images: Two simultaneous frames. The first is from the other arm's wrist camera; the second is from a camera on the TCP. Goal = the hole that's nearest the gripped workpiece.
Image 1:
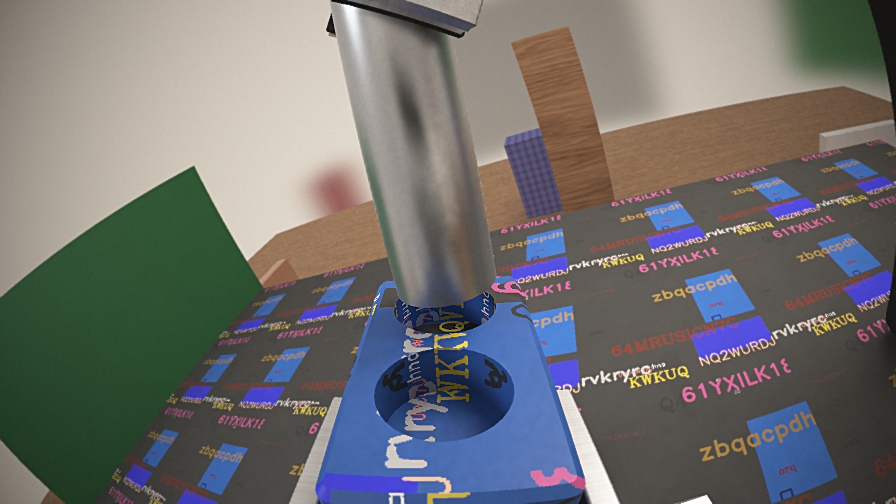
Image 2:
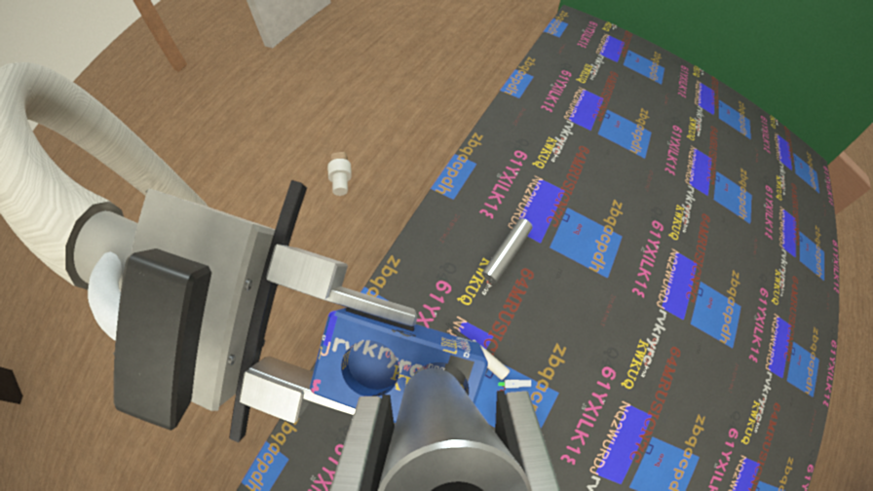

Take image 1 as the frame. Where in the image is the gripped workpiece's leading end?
(446, 282)
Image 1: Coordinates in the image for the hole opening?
(444, 305)
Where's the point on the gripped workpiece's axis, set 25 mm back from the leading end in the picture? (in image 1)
(422, 169)
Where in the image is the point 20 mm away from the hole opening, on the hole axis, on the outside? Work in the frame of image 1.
(440, 222)
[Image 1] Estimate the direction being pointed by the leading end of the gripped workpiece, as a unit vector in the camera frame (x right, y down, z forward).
[0.19, 0.92, 0.34]
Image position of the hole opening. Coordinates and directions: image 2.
(439, 390)
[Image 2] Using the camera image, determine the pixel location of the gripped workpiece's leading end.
(432, 396)
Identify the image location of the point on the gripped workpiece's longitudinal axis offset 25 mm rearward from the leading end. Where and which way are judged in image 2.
(435, 411)
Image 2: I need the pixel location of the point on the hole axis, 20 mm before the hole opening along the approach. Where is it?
(437, 408)
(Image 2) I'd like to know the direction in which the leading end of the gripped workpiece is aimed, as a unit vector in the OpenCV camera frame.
[-0.04, 0.22, 0.98]
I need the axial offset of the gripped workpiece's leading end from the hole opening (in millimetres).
6.9
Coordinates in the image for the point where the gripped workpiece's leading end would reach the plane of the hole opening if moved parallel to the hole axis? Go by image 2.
(433, 391)
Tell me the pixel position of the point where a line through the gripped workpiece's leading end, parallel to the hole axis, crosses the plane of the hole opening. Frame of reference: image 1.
(447, 309)
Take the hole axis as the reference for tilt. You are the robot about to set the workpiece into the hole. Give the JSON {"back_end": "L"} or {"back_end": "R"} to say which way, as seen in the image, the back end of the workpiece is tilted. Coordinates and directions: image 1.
{"back_end": "L"}
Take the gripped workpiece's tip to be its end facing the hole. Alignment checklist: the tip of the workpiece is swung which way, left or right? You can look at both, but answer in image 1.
right
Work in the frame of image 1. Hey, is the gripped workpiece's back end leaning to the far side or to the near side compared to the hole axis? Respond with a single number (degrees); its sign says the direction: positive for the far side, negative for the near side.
1.9
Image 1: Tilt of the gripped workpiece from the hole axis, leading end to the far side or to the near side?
near side
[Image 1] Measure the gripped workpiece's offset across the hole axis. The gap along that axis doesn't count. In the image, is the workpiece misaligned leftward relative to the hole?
No
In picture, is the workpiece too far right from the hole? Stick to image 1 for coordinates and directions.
Yes
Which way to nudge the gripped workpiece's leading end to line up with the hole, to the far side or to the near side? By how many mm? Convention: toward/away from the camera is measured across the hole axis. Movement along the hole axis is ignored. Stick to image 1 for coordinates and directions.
2.0 mm to the far side
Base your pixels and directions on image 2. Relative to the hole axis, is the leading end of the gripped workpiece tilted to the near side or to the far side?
far side
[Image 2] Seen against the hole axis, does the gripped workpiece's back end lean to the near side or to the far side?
near side
